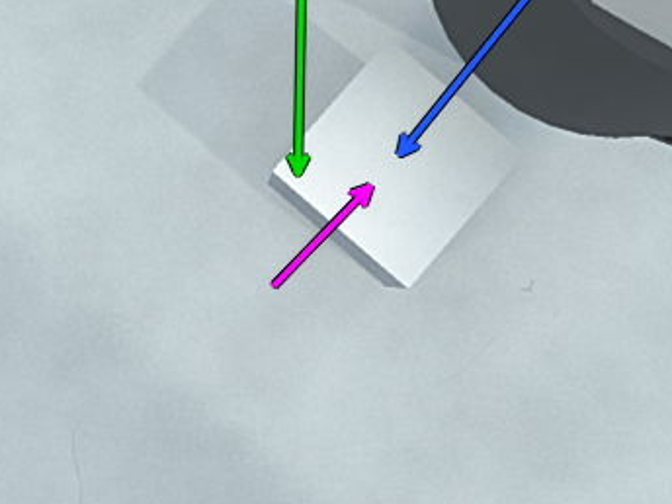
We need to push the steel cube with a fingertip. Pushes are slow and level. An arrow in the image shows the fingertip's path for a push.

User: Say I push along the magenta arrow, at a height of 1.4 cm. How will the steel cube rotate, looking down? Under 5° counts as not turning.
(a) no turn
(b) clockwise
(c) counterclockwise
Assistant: a
